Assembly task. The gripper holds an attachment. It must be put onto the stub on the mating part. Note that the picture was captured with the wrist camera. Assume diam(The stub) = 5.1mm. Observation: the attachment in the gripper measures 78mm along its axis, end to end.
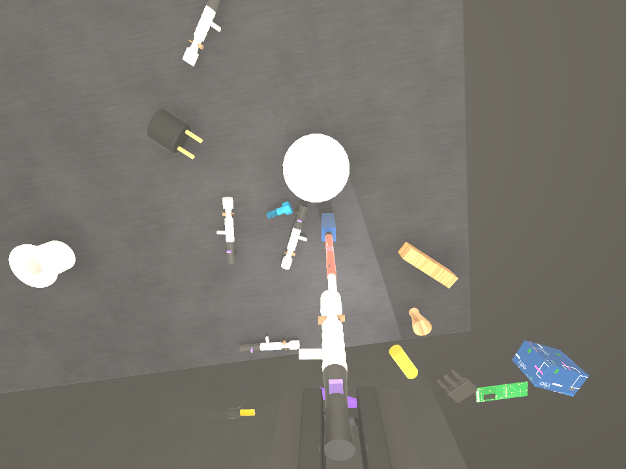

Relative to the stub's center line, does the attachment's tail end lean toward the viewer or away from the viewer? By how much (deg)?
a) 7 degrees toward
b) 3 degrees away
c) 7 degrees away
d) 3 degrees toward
b
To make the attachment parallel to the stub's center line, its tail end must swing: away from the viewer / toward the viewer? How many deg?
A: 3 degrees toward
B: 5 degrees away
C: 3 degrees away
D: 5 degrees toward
A
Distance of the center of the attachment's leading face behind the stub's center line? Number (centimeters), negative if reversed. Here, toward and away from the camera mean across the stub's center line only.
-0.1
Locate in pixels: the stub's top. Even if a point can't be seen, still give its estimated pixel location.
[332, 292]
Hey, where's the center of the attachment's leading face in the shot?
[330, 298]
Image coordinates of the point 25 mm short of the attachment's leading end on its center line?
[332, 328]
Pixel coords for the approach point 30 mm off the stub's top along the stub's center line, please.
[335, 324]
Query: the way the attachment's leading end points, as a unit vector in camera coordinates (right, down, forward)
[0.03, -0.35, 0.94]
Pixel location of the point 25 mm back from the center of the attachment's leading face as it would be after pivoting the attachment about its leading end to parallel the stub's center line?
[332, 326]
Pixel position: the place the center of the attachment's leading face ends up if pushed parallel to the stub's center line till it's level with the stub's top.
[330, 291]
